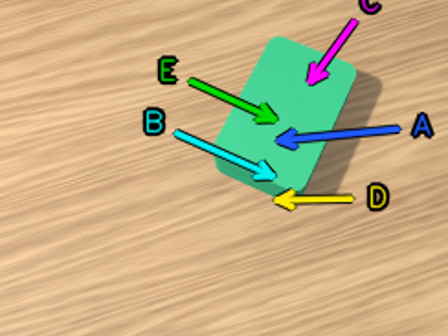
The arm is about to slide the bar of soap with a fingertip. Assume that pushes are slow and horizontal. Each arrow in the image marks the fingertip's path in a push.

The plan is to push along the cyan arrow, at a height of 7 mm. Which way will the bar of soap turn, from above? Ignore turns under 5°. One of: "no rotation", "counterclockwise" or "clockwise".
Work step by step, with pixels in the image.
The push goes from [176, 133] to [272, 176].
In the image, it goes mostly right.
The center of mass is at [285, 118]. Projected to the push's height, it's at [284, 122].
The push's line passes below the center of mass.
Pushing right, below the center of mass, turns it counterclockwise.
Answer: counterclockwise
